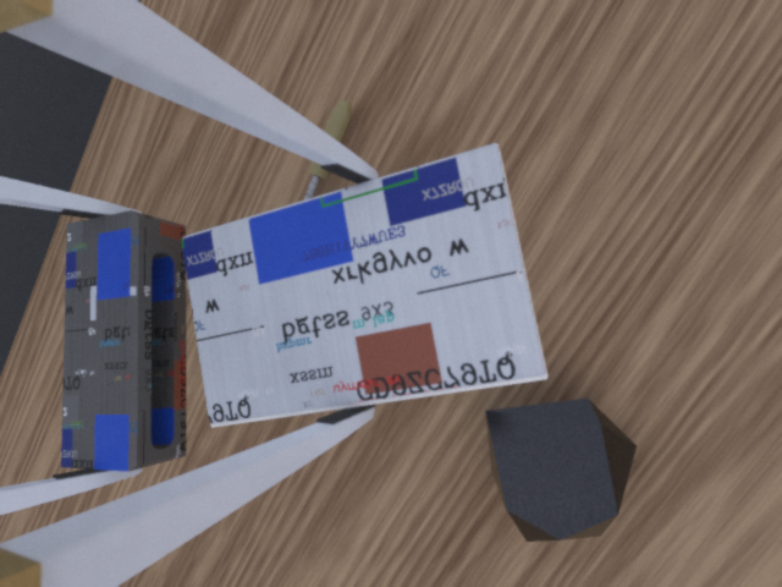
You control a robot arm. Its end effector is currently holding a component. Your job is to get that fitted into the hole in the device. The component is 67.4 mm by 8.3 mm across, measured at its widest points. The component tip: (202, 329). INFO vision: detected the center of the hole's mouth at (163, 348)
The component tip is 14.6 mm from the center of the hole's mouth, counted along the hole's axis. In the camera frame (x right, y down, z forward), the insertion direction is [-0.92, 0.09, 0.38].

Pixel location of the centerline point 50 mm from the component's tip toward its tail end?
(328, 301)
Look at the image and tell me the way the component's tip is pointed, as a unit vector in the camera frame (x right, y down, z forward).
[-0.92, 0.20, 0.32]
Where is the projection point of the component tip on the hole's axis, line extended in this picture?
(194, 346)
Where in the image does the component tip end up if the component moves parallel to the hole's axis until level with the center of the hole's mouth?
(171, 331)
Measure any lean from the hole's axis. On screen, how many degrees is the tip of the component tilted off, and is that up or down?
7°, down
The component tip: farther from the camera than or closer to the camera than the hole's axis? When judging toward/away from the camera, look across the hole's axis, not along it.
Farther
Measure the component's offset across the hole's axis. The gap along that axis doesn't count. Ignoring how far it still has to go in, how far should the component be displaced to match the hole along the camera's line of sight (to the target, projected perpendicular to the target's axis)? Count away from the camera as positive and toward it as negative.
-4.1 mm
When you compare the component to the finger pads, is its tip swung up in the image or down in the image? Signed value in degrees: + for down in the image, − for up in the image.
13
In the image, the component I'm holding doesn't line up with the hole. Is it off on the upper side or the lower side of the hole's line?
upper
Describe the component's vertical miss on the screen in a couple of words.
Too far up
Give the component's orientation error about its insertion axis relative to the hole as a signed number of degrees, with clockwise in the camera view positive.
-4°
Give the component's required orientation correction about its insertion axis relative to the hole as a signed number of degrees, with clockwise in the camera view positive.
4°
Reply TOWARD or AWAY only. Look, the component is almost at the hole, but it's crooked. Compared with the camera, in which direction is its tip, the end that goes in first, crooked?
TOWARD
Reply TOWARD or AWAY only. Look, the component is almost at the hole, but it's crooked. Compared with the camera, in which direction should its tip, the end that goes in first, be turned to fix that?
AWAY
